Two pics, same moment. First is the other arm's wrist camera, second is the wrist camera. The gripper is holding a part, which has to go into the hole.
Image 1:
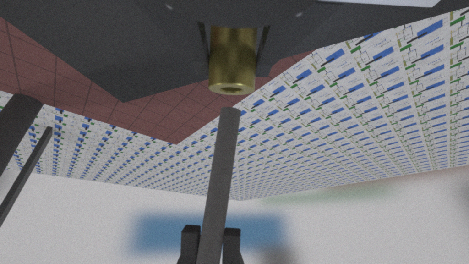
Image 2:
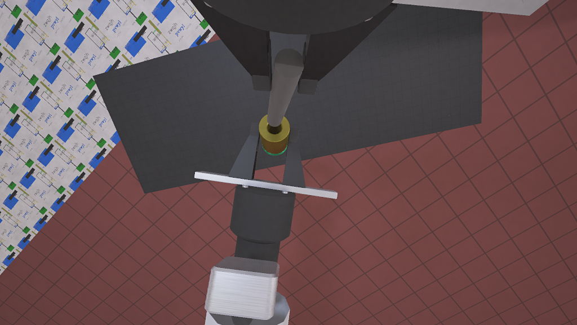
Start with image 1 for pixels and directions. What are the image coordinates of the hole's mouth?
(231, 90)
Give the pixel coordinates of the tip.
(230, 110)
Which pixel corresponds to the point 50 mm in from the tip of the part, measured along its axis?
(217, 198)
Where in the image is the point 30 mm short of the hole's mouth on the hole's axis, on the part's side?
(229, 142)
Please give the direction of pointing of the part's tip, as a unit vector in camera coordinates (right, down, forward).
[0.14, -0.98, 0.16]
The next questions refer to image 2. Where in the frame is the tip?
(274, 119)
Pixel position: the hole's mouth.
(274, 127)
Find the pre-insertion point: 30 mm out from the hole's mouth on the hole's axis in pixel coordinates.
(273, 110)
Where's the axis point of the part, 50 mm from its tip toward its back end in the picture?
(280, 97)
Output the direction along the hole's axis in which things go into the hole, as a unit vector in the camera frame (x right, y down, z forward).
[-0.05, 0.22, 0.97]
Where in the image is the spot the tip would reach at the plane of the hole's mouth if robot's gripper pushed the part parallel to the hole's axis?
(274, 125)
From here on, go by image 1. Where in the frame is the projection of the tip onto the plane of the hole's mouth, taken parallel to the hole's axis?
(231, 91)
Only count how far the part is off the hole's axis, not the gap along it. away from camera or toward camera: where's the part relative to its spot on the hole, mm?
away from camera, 1.8 mm
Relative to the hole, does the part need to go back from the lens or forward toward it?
Forward toward the lens, 1.8 mm.
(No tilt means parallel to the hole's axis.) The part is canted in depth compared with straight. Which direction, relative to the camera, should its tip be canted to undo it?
Toward the camera
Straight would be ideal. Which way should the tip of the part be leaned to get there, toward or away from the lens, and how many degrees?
Toward the lens, 9.8°
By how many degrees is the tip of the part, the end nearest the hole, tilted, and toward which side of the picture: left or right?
6.0° to the right
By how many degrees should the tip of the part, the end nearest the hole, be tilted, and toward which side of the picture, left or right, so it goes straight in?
6.0° to the left
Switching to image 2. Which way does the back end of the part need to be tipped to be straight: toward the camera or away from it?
The back end needs to be tipped away from the camera.
